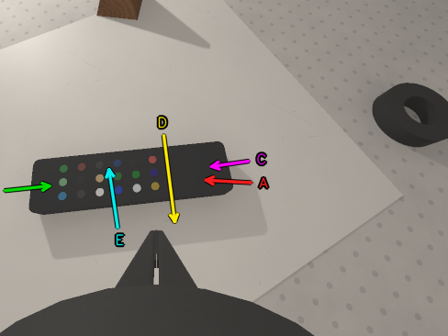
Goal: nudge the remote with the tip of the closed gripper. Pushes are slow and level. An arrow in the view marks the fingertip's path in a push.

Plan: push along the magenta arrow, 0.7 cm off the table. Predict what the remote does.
It slides along with almost no turn.
